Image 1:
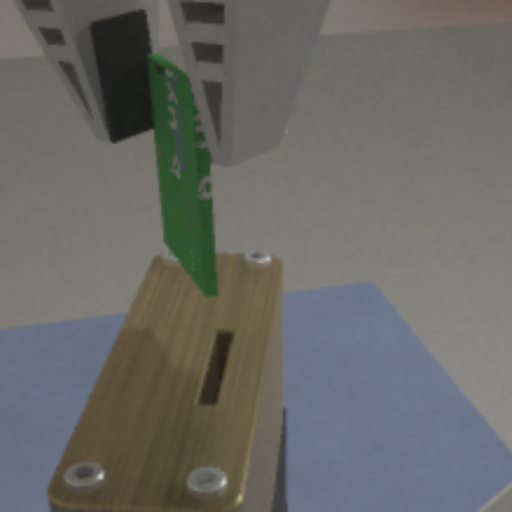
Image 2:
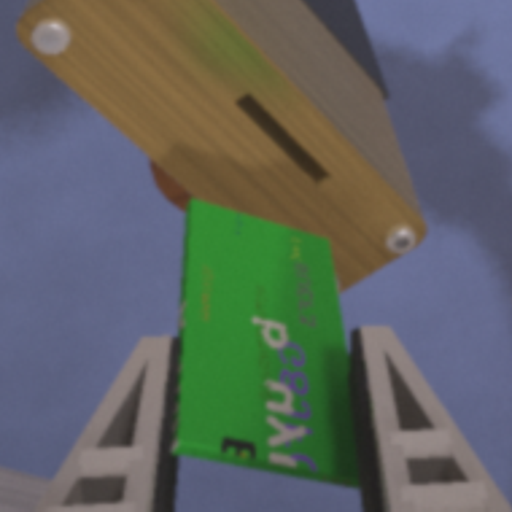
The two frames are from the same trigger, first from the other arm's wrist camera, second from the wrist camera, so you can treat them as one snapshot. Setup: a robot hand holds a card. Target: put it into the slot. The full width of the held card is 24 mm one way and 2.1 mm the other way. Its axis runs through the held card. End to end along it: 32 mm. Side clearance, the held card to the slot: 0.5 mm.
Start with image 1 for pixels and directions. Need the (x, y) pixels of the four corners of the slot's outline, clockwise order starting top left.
(216, 330), (233, 330), (215, 403), (196, 402)
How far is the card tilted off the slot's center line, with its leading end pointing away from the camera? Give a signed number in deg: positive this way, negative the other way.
0
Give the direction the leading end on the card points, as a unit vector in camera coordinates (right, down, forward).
[0.03, 0.82, 0.58]
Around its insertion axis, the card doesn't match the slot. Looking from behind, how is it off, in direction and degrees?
Counter-clockwise by 26°
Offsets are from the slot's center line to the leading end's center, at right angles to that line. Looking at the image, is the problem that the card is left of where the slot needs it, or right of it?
It's left of it.
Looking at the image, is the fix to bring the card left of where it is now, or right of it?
The fix is to bring it right.
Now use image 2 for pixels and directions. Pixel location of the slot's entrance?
(283, 141)
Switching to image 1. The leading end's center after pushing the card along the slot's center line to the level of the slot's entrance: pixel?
(195, 354)
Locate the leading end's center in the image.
(189, 268)
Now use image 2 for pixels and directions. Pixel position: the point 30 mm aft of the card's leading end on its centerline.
(271, 446)
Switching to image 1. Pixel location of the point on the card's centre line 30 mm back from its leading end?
(175, 83)
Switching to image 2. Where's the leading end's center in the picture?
(259, 222)
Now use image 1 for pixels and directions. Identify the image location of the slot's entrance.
(216, 364)
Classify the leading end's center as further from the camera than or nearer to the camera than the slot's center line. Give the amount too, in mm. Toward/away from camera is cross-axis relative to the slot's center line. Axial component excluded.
further, 4 mm
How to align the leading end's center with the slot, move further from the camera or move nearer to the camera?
nearer
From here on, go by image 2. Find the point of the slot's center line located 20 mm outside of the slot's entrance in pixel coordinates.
(295, 238)
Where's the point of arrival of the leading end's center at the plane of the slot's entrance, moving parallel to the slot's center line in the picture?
(253, 143)
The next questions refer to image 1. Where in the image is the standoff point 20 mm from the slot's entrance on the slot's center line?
(210, 259)
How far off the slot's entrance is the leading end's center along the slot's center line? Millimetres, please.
17 mm
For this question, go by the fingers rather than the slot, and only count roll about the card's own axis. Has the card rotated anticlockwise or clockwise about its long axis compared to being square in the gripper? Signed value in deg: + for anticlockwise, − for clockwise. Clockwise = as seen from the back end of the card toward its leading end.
-27
